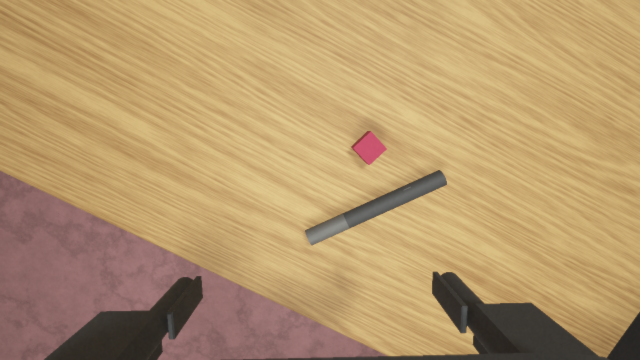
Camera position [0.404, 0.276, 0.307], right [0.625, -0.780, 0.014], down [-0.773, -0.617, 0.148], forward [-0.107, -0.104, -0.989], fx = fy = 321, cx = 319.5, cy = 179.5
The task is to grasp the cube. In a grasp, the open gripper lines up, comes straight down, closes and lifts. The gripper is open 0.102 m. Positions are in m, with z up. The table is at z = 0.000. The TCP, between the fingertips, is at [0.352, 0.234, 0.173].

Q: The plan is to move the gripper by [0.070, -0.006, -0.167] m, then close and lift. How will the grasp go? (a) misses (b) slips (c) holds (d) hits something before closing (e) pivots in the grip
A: c

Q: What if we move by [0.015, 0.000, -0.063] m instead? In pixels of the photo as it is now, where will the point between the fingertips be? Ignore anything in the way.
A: [331, 220]

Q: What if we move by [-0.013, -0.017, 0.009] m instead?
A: [330, 339]
